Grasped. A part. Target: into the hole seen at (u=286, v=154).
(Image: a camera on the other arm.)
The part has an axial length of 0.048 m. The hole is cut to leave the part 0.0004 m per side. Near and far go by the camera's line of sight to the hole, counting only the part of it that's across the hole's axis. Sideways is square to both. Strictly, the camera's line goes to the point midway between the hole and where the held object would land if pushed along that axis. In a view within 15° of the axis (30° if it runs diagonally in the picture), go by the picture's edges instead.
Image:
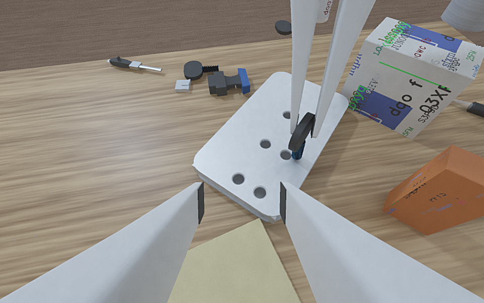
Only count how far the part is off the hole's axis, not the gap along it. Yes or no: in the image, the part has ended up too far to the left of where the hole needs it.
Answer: No
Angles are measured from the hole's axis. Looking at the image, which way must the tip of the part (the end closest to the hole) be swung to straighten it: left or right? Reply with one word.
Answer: left
